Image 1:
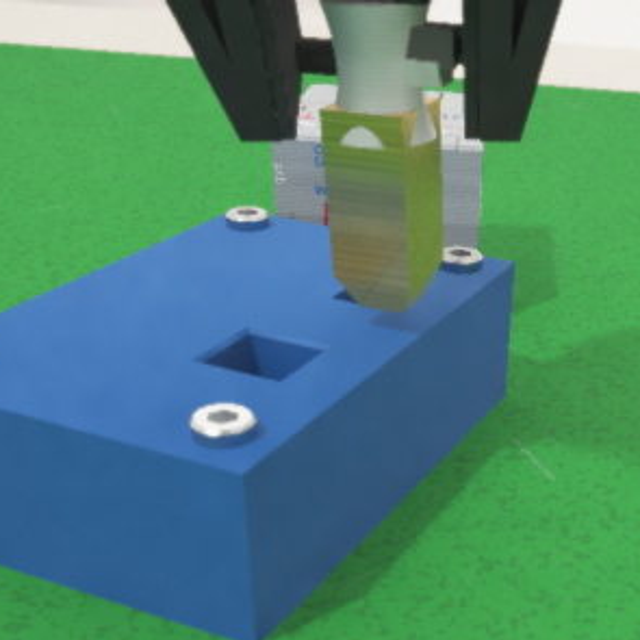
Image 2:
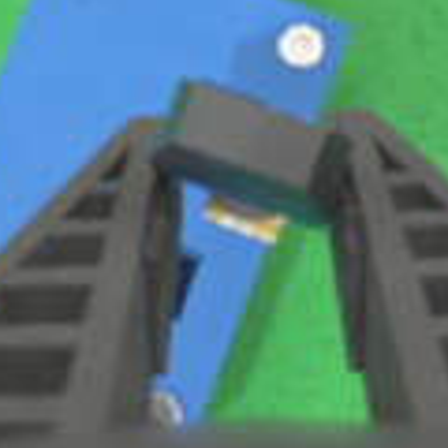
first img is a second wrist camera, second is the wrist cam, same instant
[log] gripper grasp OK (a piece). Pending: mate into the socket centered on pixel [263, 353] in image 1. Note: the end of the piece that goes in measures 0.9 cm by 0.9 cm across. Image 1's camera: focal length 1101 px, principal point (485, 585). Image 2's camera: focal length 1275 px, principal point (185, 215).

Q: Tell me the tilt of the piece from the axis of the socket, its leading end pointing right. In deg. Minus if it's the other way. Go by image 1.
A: 3
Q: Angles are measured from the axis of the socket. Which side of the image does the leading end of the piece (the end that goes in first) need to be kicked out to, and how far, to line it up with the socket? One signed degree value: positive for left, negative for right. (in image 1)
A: 3°
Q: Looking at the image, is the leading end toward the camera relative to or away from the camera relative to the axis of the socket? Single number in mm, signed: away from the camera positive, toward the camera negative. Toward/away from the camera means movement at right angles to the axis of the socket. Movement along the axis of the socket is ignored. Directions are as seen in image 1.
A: 7.4
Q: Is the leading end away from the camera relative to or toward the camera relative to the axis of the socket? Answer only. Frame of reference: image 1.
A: away
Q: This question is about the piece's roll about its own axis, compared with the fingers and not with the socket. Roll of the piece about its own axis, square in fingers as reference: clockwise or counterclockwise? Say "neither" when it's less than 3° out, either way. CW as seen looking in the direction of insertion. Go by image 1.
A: clockwise
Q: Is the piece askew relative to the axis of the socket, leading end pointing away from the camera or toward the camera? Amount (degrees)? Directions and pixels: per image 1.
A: away, 1°
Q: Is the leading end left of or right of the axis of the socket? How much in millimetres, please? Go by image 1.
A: right, 13.8 mm
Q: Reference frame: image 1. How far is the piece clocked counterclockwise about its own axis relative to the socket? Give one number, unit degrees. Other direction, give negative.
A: 1
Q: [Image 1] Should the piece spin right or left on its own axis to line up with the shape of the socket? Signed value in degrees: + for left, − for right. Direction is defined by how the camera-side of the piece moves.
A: 1
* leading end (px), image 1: (391, 301)
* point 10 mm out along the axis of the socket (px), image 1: (257, 259)
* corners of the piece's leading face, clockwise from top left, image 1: (360, 306), (380, 290), (421, 296), (402, 313)
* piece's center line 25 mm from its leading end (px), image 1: (378, 55)
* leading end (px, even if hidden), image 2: (252, 201)
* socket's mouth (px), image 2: (158, 273)
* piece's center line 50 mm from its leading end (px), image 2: (251, 150)
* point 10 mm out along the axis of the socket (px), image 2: (156, 268)
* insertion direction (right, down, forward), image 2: [0.00, 0.11, 0.99]
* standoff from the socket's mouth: 2.9 mm
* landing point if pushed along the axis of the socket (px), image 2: (251, 204)
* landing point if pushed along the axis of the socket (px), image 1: (391, 326)
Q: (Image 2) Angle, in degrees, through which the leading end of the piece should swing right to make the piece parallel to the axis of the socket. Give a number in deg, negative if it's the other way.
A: -3
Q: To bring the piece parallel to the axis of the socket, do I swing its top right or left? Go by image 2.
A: right
